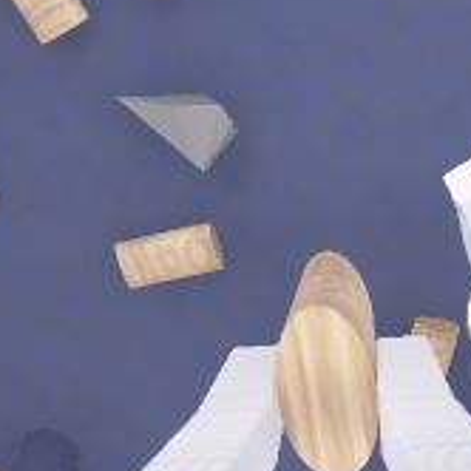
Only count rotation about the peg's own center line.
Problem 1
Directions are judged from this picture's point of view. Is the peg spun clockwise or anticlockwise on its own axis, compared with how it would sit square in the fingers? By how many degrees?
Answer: 5° anticlockwise
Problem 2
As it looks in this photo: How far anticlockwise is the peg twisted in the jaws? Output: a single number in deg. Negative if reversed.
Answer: 5
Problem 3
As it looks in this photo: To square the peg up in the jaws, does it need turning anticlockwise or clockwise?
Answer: clockwise
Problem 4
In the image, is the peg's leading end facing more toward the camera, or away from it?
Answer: away
